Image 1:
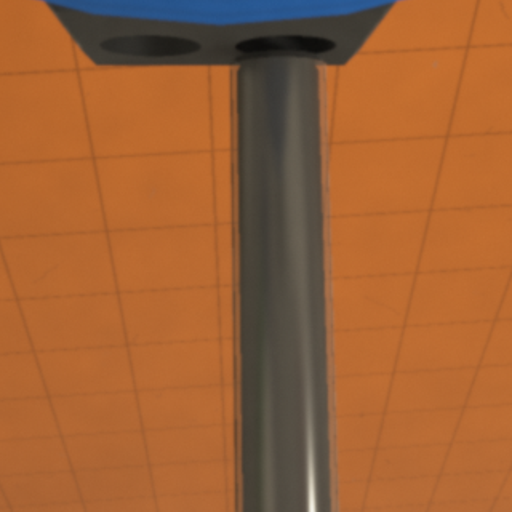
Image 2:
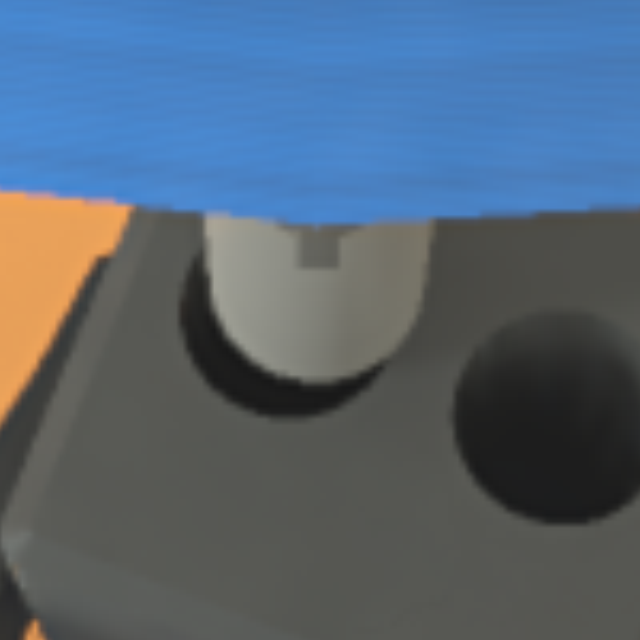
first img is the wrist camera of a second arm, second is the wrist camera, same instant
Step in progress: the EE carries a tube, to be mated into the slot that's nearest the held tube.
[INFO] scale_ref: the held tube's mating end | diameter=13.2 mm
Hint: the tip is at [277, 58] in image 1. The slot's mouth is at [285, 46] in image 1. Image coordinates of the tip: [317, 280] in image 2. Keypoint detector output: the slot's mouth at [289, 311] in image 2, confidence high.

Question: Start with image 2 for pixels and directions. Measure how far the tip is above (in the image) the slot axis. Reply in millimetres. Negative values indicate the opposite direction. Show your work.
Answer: Tip at [317, 280], slot at [289, 311]
Gap along the axis ≈ 1.3 mm
Pushed straight in, it lands at [316, 285]
Its miss has a component of 26.5 px toward the top of the picture
Scale that way ≈ 15.57 px/mm
Offset = 26.5 / 15.57 = 1.7 mm
So: 1.7
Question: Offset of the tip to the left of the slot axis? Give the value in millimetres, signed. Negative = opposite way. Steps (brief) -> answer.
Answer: Tip at [317, 280], slot at [289, 311]
Gap along the axis ≈ 1.3 mm
Pushed straight in, it lands at [316, 285]
Its miss has a component of 27.5 px to the right
Scale that way ≈ 15.99 px/mm
Offset = 27.5 / 15.99 = 1.7 mm
So: -1.7
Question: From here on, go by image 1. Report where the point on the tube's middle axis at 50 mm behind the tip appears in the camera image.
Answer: [285, 440]
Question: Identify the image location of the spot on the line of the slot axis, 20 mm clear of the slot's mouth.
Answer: [287, 195]
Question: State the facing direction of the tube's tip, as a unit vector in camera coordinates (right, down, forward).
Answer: [-0.01, -0.99, 0.15]
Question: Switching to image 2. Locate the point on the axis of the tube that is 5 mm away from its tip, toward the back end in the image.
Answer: [317, 260]
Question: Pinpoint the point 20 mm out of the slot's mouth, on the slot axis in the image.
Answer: [291, 230]
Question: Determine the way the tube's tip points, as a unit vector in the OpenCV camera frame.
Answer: [0.00, 0.19, 0.98]
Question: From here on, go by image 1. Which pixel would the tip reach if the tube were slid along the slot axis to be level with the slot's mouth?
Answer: [277, 49]
